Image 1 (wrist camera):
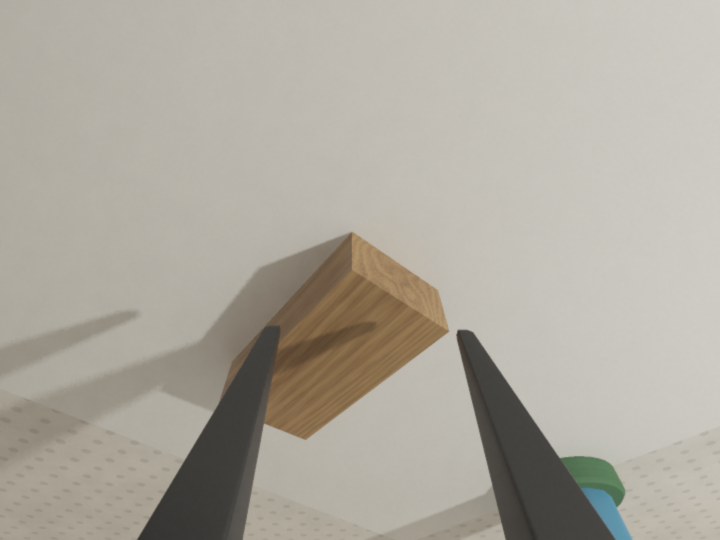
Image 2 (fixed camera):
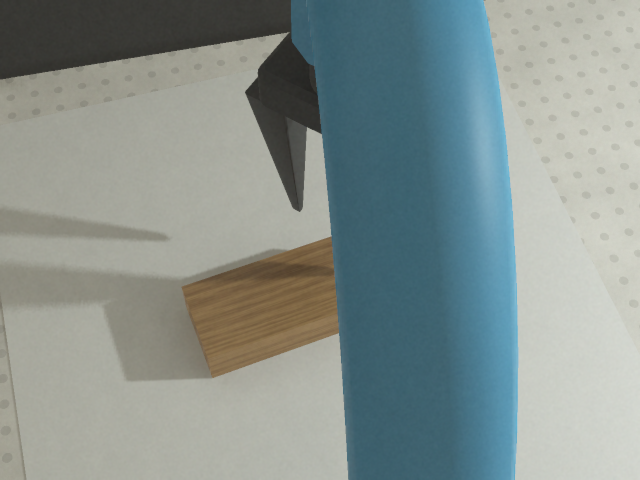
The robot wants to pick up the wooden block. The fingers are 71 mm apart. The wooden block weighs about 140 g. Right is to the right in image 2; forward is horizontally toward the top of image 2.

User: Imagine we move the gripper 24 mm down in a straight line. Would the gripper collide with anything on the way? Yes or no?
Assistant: No
